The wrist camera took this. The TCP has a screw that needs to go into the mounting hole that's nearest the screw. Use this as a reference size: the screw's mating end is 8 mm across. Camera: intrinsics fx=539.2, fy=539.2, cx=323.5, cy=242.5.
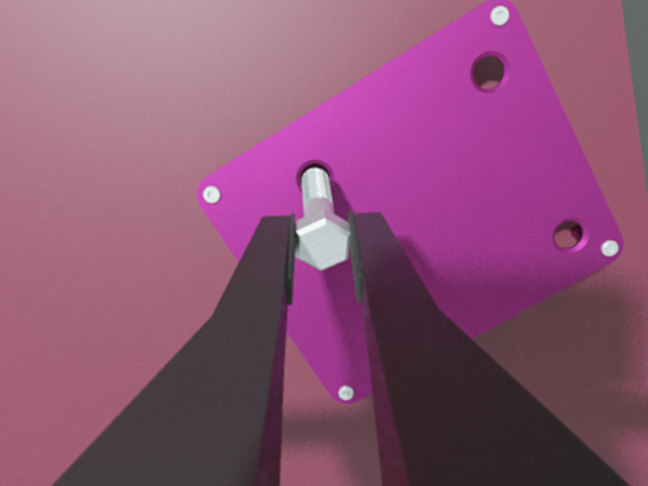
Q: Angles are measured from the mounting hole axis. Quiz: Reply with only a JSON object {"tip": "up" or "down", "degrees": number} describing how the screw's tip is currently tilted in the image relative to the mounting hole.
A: {"tip": "up", "degrees": 16}
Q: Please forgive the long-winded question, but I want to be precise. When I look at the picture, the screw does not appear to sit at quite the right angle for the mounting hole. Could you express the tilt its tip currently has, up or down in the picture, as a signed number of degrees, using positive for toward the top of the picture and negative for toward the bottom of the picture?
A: +16°
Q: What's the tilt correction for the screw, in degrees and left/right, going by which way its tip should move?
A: 2° right
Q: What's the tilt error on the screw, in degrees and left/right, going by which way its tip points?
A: 2° left
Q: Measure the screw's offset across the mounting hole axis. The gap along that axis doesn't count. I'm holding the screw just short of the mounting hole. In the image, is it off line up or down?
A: up
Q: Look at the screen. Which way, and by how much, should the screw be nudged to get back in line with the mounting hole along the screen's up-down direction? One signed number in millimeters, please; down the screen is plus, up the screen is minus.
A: +2 mm
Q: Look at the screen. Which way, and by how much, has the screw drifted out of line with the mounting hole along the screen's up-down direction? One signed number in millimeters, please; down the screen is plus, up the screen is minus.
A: -2 mm
